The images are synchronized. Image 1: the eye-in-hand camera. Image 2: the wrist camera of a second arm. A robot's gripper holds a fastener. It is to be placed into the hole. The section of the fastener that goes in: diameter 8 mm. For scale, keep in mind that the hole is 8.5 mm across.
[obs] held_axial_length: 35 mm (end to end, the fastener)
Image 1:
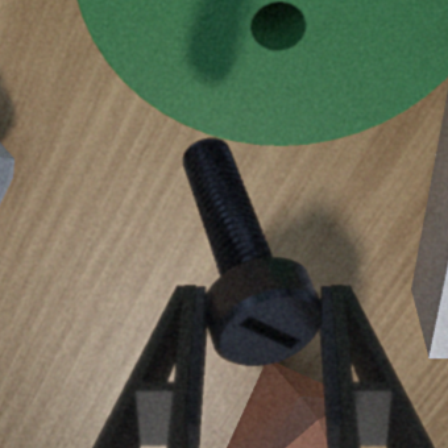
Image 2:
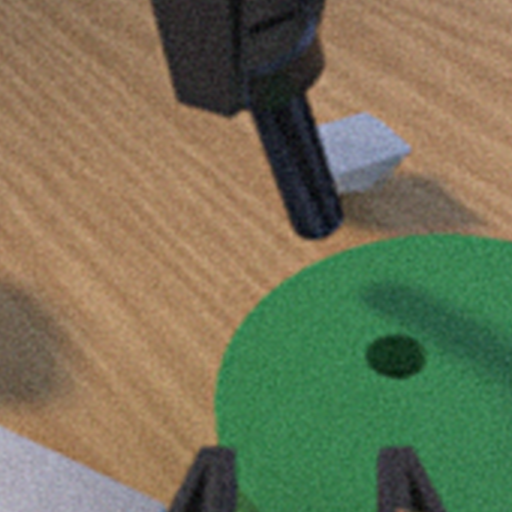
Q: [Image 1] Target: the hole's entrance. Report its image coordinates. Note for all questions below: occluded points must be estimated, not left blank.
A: [278, 26]
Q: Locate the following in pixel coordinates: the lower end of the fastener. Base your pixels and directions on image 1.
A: [206, 155]
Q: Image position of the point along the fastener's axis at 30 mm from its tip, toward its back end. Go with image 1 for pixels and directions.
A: [259, 303]
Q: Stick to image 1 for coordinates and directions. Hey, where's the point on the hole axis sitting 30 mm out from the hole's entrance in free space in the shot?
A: [295, 137]
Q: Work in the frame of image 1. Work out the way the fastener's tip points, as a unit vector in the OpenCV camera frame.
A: [-0.28, -0.64, 0.72]
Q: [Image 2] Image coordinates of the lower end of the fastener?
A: [318, 221]
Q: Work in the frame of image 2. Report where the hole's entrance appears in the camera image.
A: [396, 356]
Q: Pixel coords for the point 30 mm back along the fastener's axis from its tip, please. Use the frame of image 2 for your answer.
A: [264, 62]
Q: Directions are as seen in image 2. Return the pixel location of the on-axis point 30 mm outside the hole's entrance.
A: [403, 179]
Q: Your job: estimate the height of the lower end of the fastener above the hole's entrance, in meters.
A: 0.0090 m
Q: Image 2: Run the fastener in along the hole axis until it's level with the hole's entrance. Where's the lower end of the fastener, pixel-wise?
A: [319, 269]
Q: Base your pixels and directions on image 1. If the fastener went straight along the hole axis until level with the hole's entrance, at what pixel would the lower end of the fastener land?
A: [205, 123]
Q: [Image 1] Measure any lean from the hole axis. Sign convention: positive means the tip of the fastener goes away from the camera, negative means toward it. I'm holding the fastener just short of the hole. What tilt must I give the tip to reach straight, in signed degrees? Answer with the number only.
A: 8
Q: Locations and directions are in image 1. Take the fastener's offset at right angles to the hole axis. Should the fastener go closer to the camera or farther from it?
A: Closer
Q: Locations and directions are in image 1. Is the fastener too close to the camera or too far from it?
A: Too far
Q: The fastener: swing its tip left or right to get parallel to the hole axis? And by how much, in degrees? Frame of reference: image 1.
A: right, 12°
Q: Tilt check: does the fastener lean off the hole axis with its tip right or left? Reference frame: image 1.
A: left
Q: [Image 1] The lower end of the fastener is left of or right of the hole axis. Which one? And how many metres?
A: left, 0.0126 m
